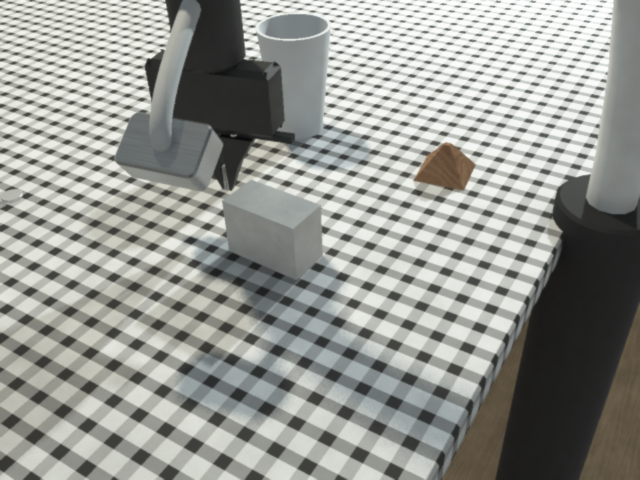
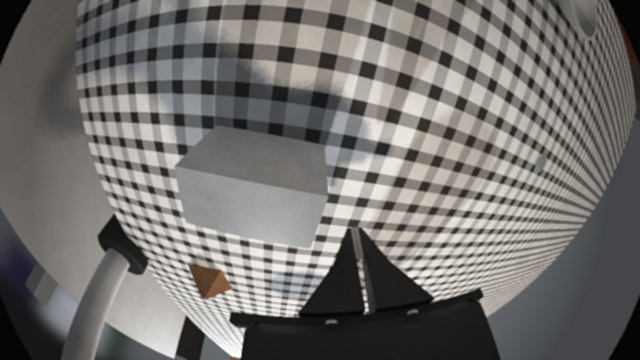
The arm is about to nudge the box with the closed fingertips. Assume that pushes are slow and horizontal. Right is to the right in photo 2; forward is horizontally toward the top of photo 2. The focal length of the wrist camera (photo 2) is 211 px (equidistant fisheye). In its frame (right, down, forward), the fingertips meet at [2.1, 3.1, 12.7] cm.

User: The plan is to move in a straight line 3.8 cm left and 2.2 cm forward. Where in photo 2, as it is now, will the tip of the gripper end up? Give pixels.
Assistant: [289, 204]

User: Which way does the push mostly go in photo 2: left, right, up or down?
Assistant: left

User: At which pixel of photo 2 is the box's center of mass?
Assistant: [256, 181]

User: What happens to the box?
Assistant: It slides along with almost no turn.

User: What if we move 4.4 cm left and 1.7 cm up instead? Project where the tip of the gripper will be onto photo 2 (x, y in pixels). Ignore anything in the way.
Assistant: [278, 252]

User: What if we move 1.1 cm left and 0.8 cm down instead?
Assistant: [335, 220]
